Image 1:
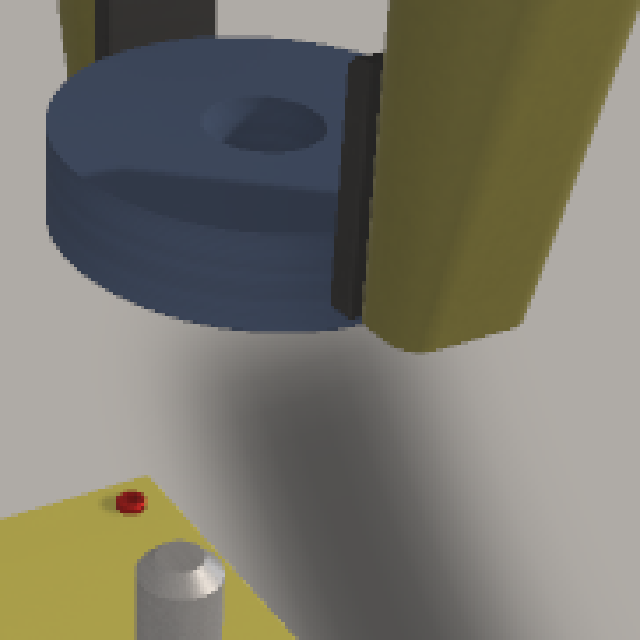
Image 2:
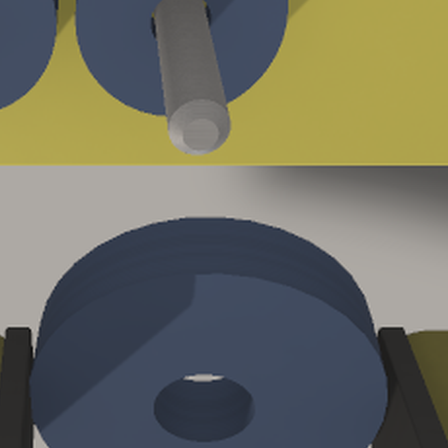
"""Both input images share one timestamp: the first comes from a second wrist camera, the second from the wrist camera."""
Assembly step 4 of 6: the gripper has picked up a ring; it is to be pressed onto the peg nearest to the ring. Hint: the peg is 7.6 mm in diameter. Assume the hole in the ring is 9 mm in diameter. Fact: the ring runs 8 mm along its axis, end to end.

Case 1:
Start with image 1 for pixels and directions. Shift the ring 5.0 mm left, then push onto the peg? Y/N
No. Swing the ring's rear end 2 degrees left and 4 degrees farther from the camera, pivoting on its leading end. Then make that move, and slide it straight on.
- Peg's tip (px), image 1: [180, 556]
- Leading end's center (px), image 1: [255, 217]
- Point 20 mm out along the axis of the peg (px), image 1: [185, 354]
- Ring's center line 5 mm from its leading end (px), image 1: [260, 157]
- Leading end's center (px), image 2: [202, 348]
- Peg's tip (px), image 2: [200, 134]
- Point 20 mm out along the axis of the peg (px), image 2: [218, 235]
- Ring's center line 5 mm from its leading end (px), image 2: [203, 387]
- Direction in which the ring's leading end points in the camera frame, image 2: [0.08, -0.67, 0.74]
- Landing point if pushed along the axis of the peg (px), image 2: [178, 166]
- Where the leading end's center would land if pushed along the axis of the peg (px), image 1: [238, 556]
